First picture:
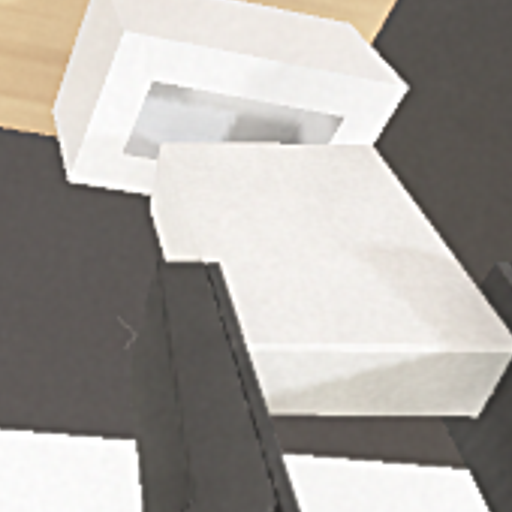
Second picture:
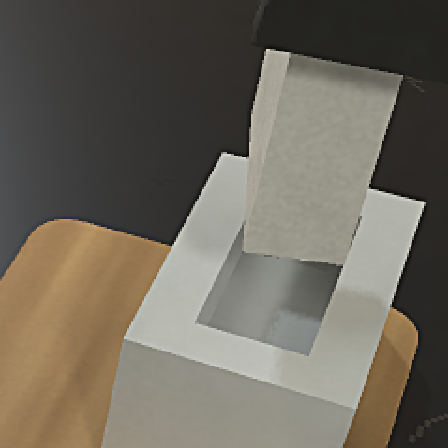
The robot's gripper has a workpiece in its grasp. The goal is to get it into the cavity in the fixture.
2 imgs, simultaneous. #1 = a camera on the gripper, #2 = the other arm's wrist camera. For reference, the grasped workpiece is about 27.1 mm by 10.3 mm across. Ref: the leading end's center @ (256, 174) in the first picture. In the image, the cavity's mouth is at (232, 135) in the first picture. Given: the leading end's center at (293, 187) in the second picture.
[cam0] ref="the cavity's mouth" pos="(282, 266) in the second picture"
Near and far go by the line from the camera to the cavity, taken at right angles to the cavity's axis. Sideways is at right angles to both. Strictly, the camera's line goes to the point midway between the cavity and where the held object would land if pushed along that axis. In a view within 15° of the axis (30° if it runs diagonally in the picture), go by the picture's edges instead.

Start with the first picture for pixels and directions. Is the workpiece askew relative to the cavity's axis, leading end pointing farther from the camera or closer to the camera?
Farther
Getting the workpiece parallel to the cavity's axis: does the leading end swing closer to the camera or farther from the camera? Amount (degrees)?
Closer, 2°
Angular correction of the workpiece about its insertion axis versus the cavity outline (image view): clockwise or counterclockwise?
clockwise
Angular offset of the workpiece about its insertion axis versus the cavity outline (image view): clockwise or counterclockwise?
counterclockwise
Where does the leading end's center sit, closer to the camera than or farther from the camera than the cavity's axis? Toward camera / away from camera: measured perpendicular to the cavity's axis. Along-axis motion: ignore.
Closer
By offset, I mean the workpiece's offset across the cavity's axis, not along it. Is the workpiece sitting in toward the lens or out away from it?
in
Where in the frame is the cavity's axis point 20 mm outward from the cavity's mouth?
(278, 222)
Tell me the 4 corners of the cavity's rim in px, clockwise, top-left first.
(152, 80), (345, 116), (304, 186), (121, 154)
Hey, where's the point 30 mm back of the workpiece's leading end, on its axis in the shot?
(338, 338)
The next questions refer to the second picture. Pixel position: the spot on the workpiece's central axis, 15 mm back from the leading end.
(324, 71)
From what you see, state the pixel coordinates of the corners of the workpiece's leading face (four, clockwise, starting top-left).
(255, 119), (336, 128), (337, 265), (246, 253)
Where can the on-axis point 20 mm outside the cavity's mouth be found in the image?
(324, 119)
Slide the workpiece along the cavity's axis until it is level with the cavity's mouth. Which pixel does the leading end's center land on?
(271, 266)
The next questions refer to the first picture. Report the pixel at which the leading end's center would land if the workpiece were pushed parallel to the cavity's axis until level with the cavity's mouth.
(231, 128)
